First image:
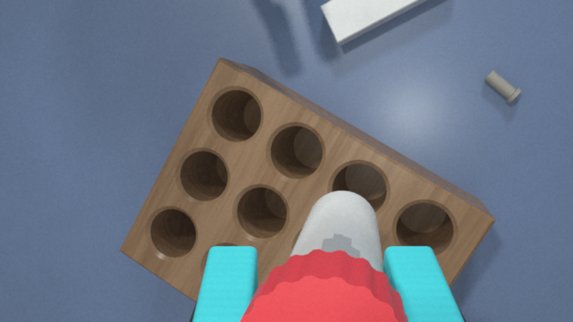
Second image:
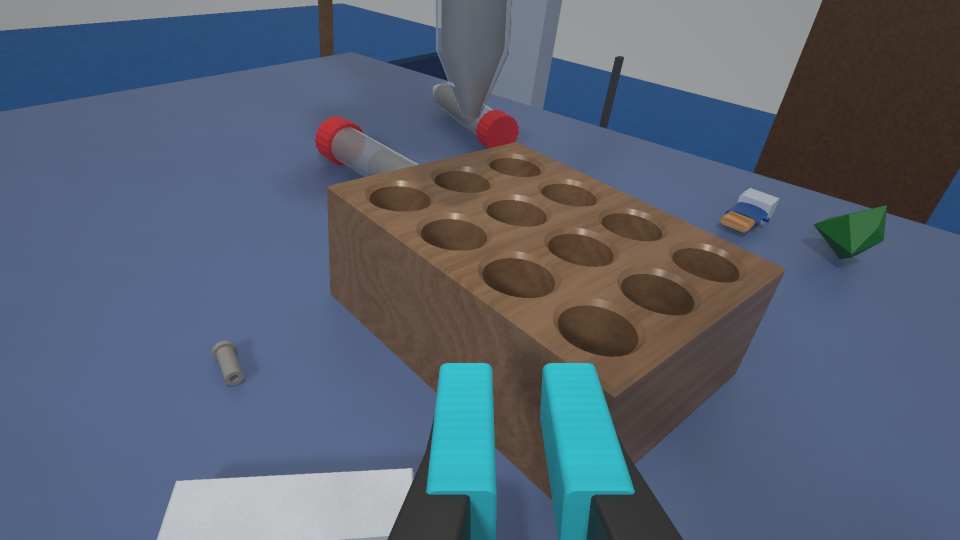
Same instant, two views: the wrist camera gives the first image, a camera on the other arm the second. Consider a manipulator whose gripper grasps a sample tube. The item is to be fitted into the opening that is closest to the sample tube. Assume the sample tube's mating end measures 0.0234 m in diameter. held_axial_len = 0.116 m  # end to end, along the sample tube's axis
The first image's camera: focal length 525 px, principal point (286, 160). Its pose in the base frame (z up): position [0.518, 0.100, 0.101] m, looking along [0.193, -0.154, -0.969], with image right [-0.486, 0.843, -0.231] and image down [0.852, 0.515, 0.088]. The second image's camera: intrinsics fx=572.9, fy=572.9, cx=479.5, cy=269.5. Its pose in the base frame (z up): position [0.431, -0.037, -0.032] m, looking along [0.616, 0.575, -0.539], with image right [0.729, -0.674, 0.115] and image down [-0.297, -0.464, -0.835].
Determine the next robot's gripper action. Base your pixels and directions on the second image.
Swing the sample tube's back end 5° right and 3° toward the camera, pivoting on its tip. Shift the sample tube 2 mm left and 1 mm toward the camera. Then slide it straight in.
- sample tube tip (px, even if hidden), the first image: (344, 211)
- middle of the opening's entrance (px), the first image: (358, 191)
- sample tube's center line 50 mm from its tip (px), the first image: (338, 248)
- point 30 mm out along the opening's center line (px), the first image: (351, 201)
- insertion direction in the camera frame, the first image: [0.23, -0.09, 0.97]
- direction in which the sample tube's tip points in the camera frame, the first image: [0.14, -0.11, 0.98]
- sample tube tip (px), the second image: (471, 116)
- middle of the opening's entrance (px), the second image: (454, 230)
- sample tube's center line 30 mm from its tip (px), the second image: (473, 19)
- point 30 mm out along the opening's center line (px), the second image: (462, 154)
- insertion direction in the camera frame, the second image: [-0.11, 0.83, 0.54]
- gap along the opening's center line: 43 mm
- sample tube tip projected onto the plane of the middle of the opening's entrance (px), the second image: (459, 229)
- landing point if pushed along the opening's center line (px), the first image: (356, 194)
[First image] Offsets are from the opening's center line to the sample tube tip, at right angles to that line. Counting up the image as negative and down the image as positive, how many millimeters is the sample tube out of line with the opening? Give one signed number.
+2 mm
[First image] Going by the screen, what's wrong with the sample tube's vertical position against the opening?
It's low
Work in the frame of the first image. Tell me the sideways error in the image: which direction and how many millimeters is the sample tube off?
Left, 1 mm
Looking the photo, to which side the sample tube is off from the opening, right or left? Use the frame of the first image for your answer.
Left
